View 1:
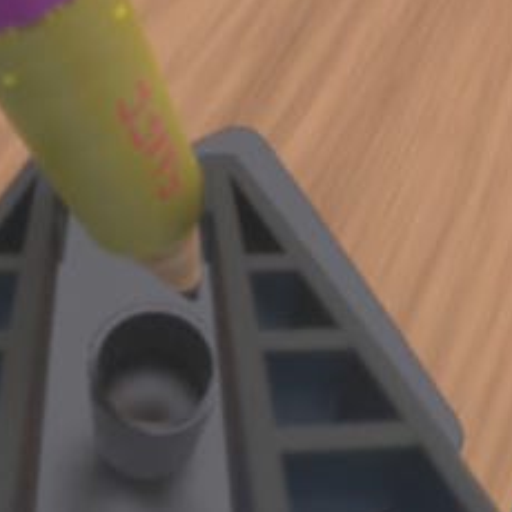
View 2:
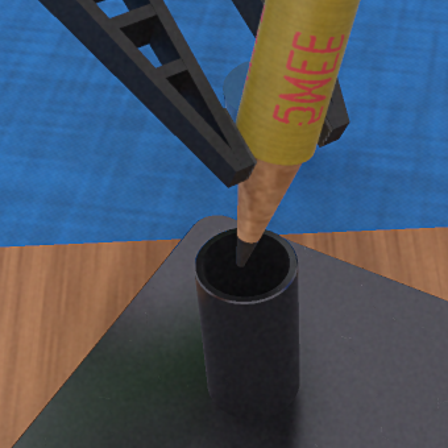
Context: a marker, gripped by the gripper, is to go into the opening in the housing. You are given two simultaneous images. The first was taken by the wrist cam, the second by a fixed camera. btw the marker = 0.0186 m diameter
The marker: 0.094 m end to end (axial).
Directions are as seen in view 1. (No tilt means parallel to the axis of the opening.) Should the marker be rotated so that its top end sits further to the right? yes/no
yes

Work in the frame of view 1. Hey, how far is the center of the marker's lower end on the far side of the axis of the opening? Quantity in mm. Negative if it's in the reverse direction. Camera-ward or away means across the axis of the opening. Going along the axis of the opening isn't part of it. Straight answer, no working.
10.2

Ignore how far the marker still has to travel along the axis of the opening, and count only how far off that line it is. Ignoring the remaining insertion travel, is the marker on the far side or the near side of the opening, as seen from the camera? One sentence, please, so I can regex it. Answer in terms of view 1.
It is on the far side.
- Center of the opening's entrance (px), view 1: [155, 365]
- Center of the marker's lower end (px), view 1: [193, 297]
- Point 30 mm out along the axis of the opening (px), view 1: [162, 308]
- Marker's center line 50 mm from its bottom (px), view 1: [115, 150]
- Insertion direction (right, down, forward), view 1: [-0.02, 0.48, 0.88]
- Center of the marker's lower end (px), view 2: [240, 264]
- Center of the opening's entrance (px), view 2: [246, 263]
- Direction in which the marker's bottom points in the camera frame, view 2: [-0.26, 0.73, 0.63]
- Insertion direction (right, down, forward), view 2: [-0.02, 0.65, 0.76]
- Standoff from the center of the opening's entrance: 12.2 mm
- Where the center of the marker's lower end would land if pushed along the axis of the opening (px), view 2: [242, 297]
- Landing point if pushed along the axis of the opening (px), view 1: [188, 321]
